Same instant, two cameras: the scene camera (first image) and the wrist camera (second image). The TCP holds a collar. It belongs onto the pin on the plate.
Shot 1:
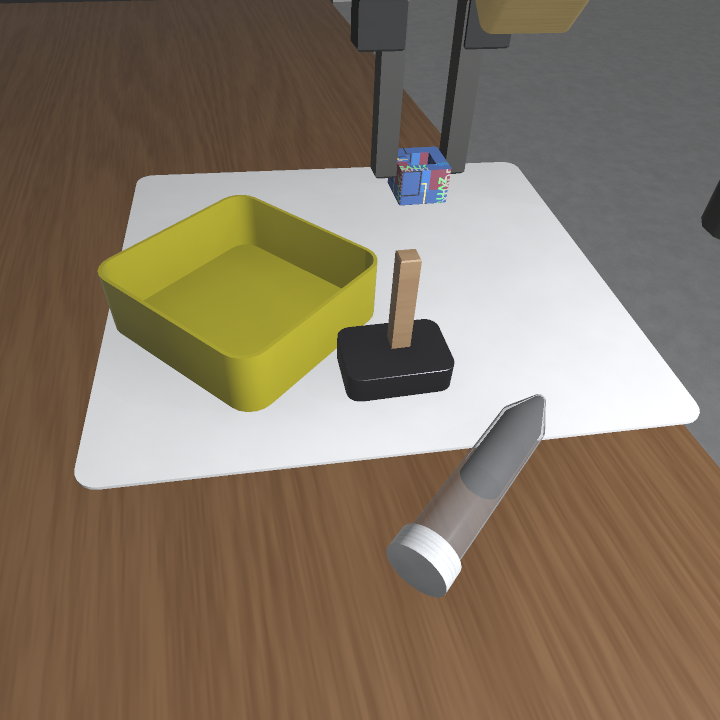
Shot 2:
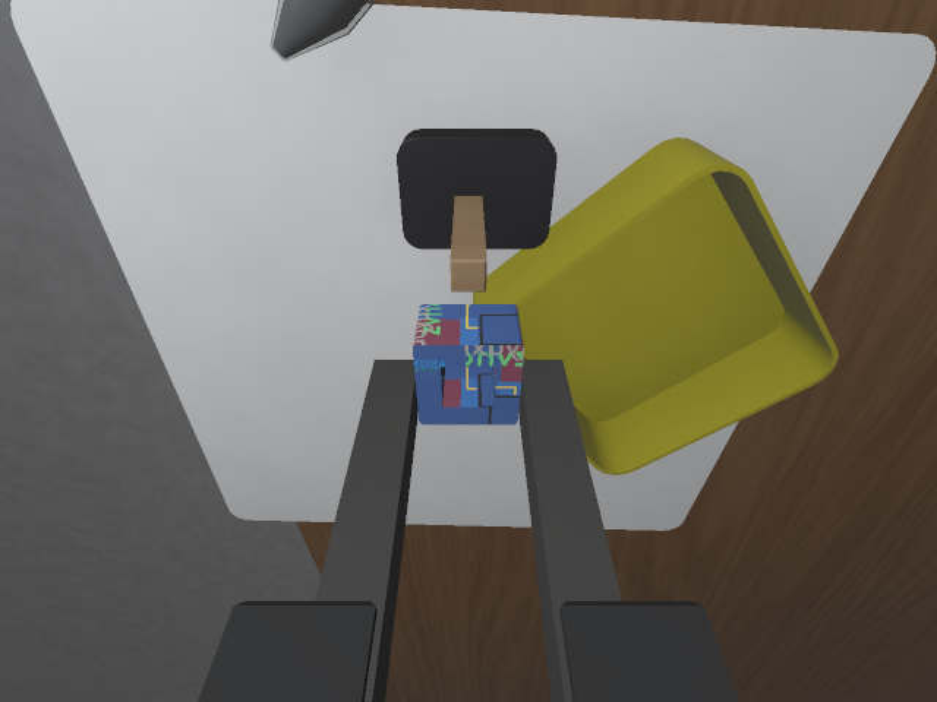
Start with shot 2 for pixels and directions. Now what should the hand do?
It's lined up and straight, so slide it straight on.
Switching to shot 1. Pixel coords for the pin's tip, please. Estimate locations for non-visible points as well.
[408, 254]
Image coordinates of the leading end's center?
[416, 192]
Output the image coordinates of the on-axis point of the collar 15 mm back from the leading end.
[419, 164]
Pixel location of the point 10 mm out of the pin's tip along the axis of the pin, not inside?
[410, 239]
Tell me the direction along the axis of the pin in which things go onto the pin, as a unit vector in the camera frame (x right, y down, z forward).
[-0.04, 0.71, 0.70]
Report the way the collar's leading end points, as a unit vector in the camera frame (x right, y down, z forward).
[-0.04, 0.71, 0.70]
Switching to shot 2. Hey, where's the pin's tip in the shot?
[468, 277]
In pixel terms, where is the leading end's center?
[468, 343]
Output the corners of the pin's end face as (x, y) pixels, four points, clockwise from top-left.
[452, 262], [484, 262], [484, 291], [453, 291]
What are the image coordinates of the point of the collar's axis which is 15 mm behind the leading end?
[468, 379]
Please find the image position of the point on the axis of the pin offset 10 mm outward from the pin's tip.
[468, 291]
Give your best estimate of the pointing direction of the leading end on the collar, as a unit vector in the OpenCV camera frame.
[0.00, -0.60, 0.80]
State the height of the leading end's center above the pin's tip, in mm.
38.5 mm
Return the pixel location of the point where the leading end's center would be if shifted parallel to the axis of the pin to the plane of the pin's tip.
[468, 276]
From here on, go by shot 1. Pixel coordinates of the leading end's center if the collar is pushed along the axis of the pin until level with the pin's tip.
[408, 254]
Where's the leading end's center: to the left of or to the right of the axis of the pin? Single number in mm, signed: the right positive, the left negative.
0.0
